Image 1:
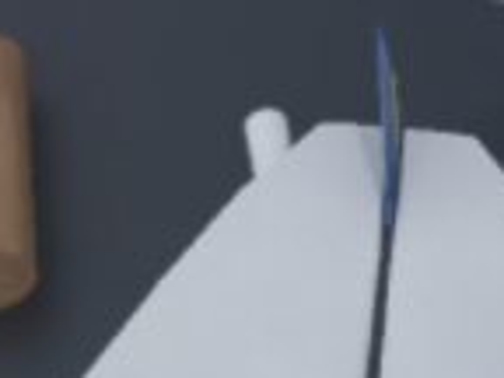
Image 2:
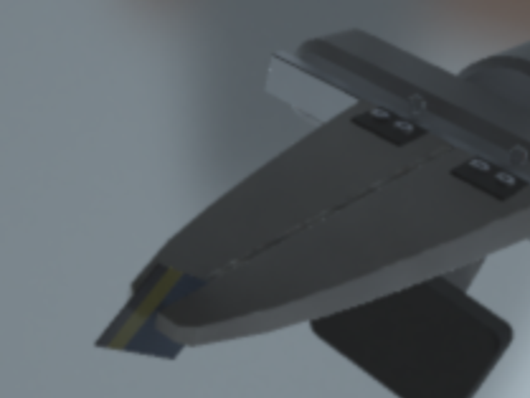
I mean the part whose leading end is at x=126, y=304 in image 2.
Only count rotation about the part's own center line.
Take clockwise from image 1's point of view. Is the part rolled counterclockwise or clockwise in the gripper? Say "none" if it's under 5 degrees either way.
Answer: Counterclockwise
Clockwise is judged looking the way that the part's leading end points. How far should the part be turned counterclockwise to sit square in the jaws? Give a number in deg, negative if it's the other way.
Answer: -9
